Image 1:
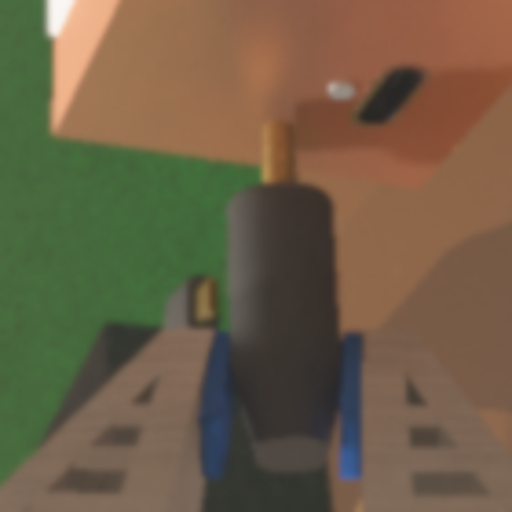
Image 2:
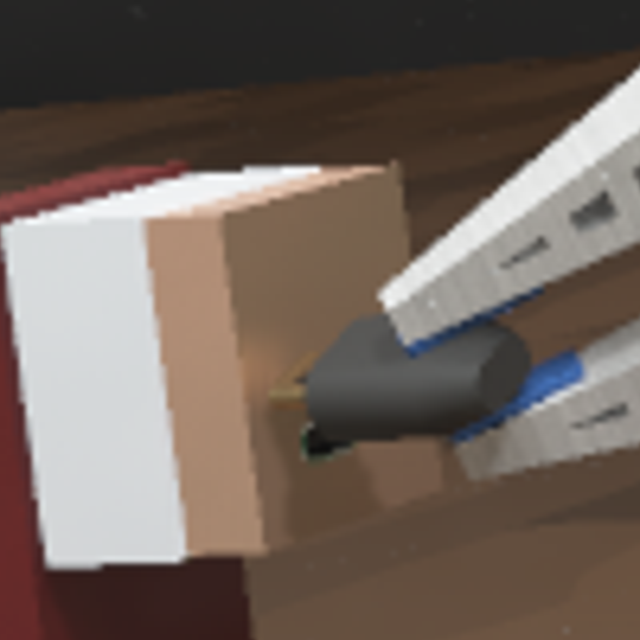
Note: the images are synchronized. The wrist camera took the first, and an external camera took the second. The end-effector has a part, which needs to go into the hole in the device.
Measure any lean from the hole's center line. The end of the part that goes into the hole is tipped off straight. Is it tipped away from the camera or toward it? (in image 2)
away

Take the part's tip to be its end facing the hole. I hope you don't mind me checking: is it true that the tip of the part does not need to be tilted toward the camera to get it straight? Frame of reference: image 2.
No

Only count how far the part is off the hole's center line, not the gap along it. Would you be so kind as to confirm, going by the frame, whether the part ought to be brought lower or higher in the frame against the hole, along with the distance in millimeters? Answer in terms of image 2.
Lower, 6 mm

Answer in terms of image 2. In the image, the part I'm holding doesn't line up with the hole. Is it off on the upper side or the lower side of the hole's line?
upper

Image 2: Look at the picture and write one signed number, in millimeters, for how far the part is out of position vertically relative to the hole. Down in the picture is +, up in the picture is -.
-6 mm

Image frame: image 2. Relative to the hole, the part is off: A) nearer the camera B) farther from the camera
A

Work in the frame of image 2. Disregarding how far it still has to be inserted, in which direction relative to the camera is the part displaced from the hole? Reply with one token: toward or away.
toward

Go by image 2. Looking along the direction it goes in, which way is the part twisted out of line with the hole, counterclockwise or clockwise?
It's twisted 24° counterclockwise out of line.
